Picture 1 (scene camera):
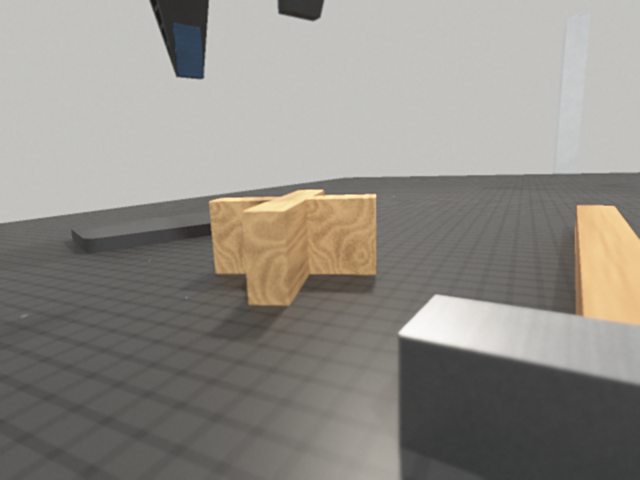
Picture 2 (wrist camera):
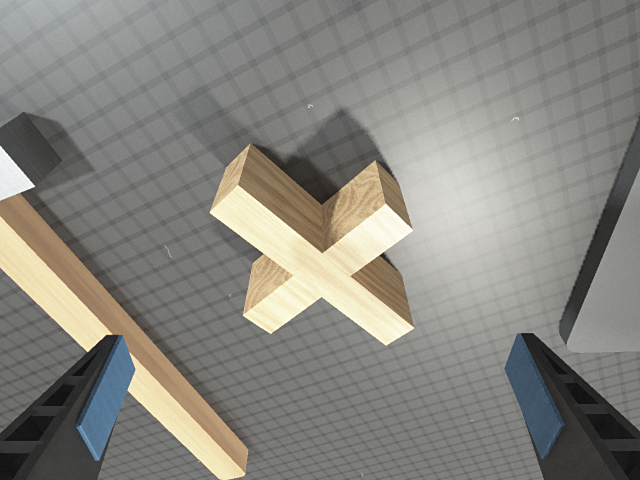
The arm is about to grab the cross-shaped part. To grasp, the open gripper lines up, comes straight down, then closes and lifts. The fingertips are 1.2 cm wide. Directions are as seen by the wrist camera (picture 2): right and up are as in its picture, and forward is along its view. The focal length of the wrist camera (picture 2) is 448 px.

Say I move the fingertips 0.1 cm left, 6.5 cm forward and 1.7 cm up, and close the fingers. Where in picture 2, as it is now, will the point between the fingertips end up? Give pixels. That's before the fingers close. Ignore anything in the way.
(318, 264)

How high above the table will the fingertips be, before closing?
2.7 cm

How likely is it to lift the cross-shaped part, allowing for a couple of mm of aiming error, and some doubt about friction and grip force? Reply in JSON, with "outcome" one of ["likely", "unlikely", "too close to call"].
{"outcome": "likely"}
